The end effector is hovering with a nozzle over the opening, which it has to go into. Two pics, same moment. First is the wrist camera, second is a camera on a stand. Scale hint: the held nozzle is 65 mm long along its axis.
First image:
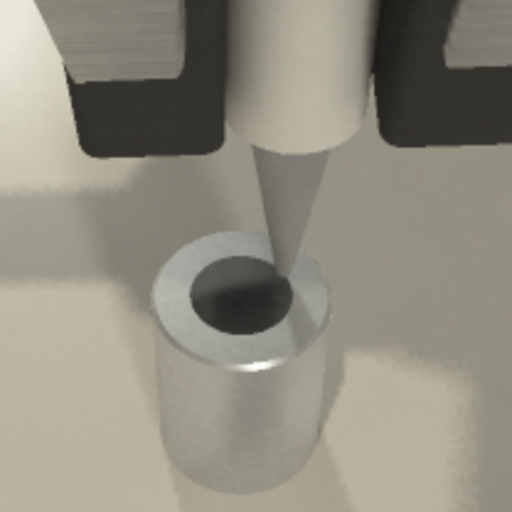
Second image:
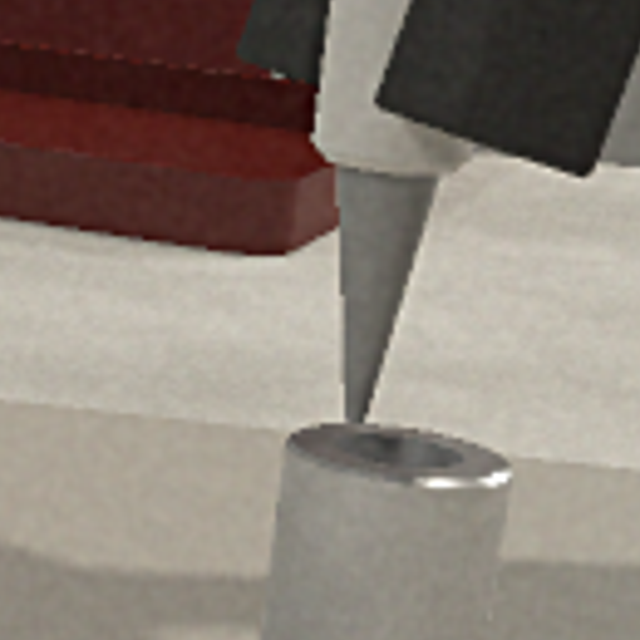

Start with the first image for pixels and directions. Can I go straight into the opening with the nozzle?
Not yet. Move the nozzle 4 mm left and 2 mm towards the camera. Then slide it straight in.
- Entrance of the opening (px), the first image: (241,294)
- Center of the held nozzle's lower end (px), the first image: (283,270)
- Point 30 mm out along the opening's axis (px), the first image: (246,20)
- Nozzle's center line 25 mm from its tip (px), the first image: (297,47)
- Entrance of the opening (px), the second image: (399,450)
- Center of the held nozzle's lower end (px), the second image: (354,421)
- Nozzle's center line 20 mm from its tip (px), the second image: (392,144)
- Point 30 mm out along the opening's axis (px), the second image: (459,24)
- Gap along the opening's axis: 1 mm
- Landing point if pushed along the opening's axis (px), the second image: (352,436)
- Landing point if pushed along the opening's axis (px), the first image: (283,278)
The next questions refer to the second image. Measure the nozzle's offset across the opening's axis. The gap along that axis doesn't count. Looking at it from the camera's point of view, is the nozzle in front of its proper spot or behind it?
behind
